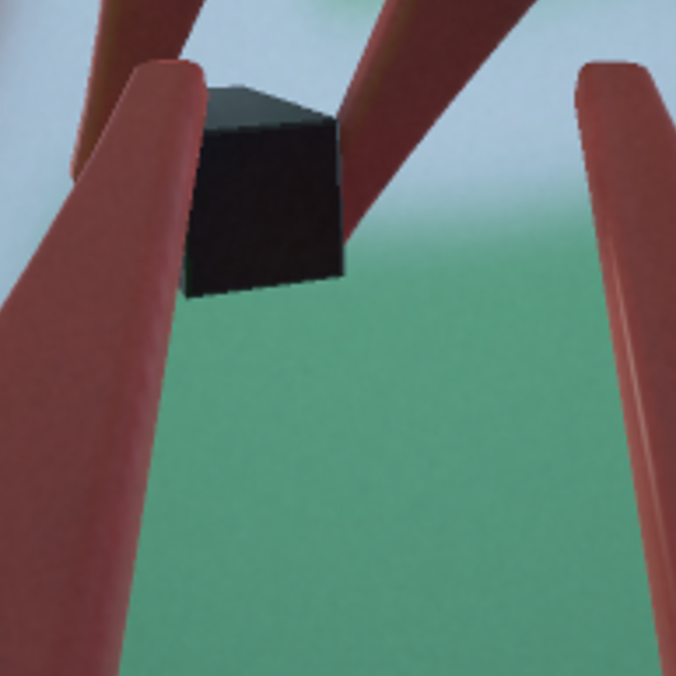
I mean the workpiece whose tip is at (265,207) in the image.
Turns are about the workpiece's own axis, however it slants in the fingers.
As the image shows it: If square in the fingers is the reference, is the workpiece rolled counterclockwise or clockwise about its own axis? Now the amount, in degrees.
Counterclockwise, 27 deg
